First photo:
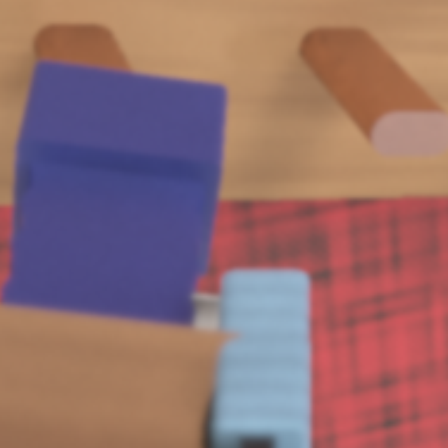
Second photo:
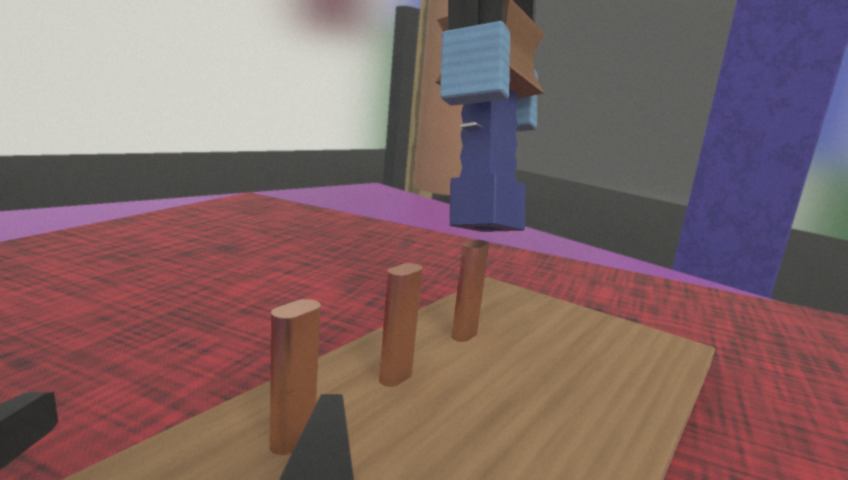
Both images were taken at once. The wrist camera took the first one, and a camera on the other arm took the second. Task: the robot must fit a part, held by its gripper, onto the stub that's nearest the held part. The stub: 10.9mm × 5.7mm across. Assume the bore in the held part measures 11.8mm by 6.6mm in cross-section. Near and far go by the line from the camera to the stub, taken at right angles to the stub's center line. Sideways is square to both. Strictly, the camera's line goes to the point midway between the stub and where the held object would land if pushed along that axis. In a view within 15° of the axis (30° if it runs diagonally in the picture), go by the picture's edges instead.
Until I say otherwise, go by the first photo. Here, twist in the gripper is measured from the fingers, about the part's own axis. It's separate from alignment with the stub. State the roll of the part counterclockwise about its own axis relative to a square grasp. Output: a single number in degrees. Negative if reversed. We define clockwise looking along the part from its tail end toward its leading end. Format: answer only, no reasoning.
-10
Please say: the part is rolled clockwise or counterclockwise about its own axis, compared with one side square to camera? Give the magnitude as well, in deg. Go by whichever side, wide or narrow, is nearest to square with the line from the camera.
counterclockwise, 2°
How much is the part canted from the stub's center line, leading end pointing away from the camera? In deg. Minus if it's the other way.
-7
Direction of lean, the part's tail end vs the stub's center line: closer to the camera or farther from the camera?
farther
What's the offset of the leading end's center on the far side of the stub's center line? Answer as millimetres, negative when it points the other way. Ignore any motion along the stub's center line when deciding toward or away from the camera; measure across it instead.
-3
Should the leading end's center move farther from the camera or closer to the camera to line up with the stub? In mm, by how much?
farther, 3 mm
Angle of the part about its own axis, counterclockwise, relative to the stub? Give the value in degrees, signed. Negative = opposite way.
-1
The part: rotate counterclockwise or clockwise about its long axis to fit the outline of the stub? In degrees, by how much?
counterclockwise, 1°
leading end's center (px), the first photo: [126, 129]
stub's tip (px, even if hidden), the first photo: [118, 136]
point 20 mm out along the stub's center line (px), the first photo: [153, 210]
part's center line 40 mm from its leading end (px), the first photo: [88, 388]
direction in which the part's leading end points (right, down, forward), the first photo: [0.01, -0.66, 0.75]
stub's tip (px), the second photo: [476, 243]
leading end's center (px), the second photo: [487, 228]
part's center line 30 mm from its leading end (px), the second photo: [489, 130]
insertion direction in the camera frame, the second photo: [-0.10, 0.95, 0.29]
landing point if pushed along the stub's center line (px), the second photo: [485, 245]
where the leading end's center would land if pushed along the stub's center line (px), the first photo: [117, 110]
